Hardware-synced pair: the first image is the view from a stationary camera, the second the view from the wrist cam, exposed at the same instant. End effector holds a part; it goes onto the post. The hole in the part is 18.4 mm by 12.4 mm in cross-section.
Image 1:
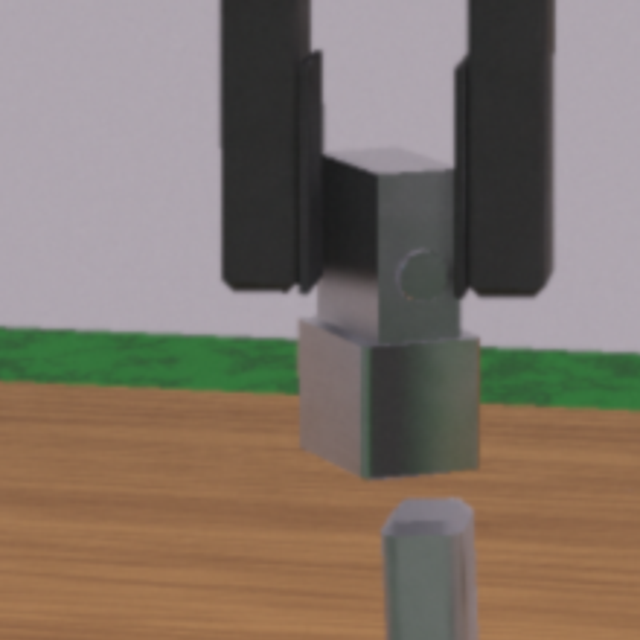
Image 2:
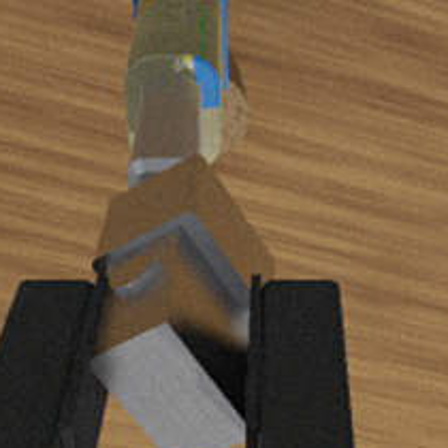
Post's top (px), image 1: (426, 509)
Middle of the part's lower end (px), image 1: (388, 459)
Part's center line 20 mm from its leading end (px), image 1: (388, 310)
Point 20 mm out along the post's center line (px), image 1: (420, 361)
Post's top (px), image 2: (164, 210)
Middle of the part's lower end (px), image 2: (193, 233)
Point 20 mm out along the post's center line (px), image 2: (157, 279)
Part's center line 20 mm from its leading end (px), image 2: (184, 306)
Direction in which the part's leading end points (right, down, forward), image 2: [0.00, -0.53, 0.85]
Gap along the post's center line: 7 mm
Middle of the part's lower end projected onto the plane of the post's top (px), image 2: (194, 211)
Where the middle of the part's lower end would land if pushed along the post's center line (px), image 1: (390, 509)
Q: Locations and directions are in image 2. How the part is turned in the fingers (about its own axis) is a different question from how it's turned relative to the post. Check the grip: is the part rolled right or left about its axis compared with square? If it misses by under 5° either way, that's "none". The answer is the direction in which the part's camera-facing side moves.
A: Left
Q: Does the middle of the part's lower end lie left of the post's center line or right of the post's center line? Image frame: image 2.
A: Right
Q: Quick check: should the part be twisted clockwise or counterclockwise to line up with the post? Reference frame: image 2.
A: clockwise
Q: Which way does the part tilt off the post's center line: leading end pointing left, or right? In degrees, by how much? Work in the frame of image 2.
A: Right, 2.4°
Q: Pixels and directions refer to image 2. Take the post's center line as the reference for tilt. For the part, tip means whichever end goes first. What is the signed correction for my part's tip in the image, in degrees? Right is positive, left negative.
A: -2.4°
